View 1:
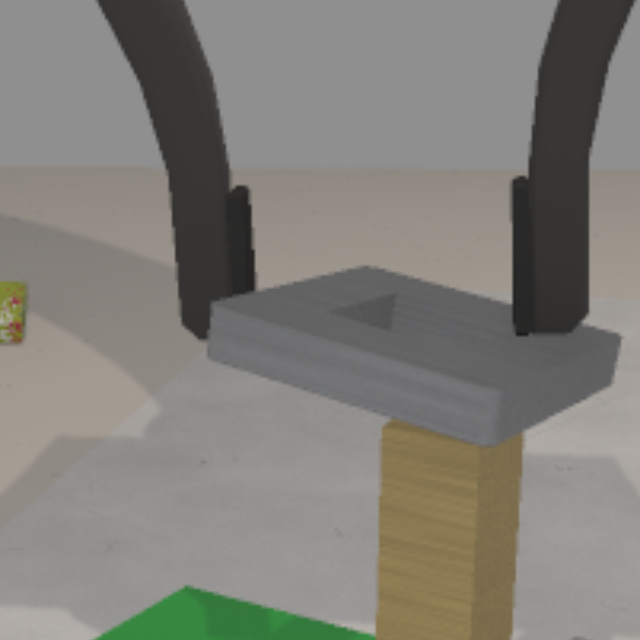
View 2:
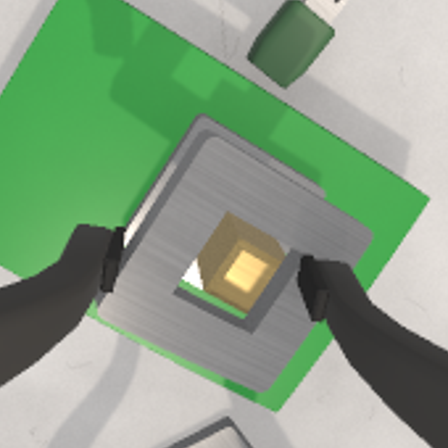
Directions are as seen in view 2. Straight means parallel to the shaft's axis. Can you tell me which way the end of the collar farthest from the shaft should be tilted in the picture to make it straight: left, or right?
Left

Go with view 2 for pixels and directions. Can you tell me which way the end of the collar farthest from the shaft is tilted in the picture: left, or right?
Right

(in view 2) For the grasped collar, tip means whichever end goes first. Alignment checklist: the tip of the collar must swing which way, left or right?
right

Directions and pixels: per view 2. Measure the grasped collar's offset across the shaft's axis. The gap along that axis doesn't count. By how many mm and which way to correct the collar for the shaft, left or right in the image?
1.7 mm right

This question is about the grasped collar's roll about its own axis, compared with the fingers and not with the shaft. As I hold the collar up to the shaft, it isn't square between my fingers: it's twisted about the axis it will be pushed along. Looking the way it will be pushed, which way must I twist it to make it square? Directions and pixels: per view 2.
Counterclockwise

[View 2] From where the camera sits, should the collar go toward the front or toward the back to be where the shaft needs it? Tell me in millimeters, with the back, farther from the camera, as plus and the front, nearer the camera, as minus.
+6.1 mm

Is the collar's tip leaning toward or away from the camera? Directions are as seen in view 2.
It's leaning toward the camera.

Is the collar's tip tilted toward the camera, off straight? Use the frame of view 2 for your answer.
Yes.
